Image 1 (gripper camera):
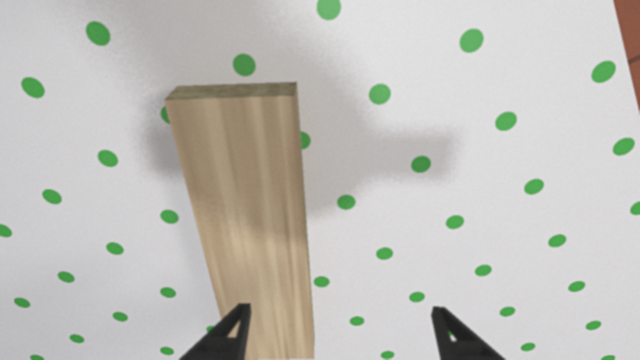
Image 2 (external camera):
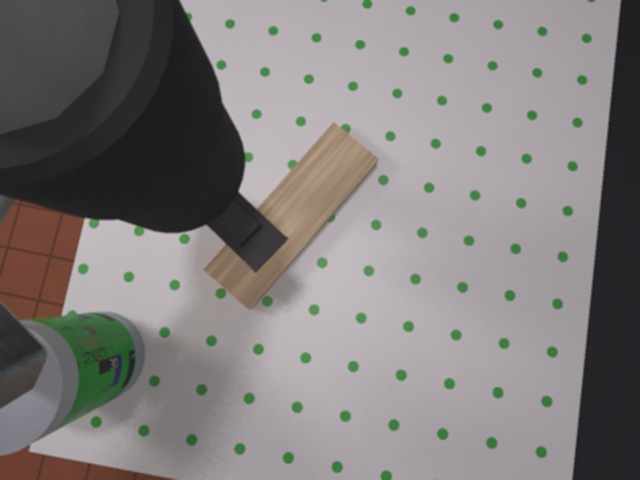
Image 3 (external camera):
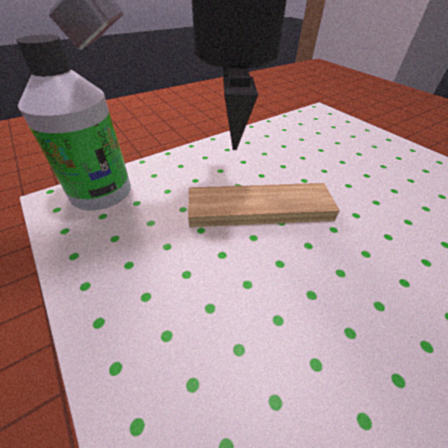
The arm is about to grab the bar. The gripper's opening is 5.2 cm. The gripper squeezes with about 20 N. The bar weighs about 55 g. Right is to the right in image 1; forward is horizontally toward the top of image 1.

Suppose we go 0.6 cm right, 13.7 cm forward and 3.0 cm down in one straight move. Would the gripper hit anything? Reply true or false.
true
